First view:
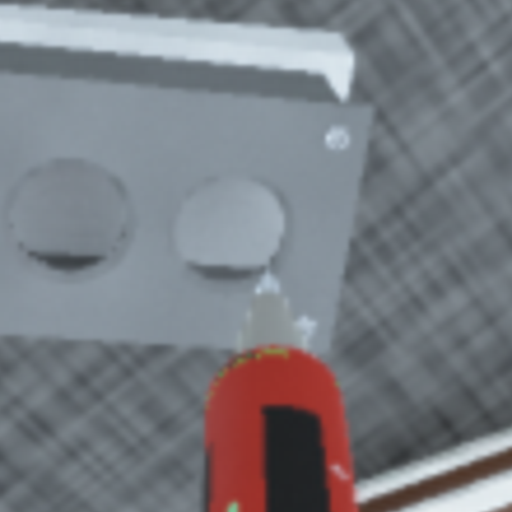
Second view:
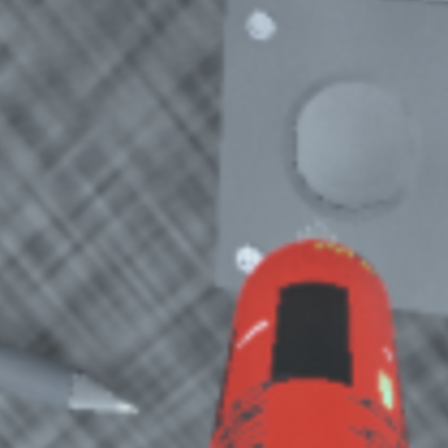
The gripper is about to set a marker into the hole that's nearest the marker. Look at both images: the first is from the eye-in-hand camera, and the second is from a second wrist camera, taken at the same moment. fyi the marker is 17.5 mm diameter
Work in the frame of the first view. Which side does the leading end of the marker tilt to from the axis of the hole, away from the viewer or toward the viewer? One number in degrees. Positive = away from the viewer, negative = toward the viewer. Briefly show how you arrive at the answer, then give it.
If it were straight, the marker would be seen about 26° from end-on
It's seen about 24° from end-on
Its rear end leans 26 - 24 = 2° toward the viewer, so its leading end points away from the viewer
Final answer: 2
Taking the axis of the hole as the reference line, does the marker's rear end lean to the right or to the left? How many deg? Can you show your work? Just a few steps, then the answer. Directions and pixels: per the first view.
Leading end at (267, 278)
50 mm back along its center line: (276, 446)
If it were straight, that would be at (329, 448)
The difference has a component of 49.5 px to the left
At about 8.22 px/mm, that's 49.5 / 8.22 = 6.0 mm
Its rear end leans asin(6.0 / 50) = 7° that way, so its leading end points to the right
Final answer: 7° left
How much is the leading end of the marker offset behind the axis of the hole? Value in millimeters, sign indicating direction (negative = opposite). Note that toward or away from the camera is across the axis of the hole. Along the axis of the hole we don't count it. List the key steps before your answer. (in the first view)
The first view: leading end at (267, 278), hole at (231, 234)
The second view: leading end at (316, 227), hole at (351, 149)
Let g be the gap along the axis, d the offset away from the first view's camera, and s the offset to the right in the first view
s ≈ 3.2 mm
In the first view it looks 7.9 mm out along the axis: 0.4 g + 0.91 d - 0.01 s = 7.9
In the second view it looks 11.1 mm out along the axis: 0.22 g - 0.61 d + 0.76 s = 11.1
Solving: g = 28.7 mm, d = -3.9 mm
Final answer: -3.9
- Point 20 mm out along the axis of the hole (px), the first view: (247, 283)
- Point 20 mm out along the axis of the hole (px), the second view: (335, 178)
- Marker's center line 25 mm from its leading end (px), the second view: (314, 279)
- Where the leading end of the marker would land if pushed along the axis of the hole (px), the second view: (341, 180)
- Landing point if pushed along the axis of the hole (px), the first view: (242, 208)
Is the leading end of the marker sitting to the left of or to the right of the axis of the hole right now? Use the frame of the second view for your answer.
Left
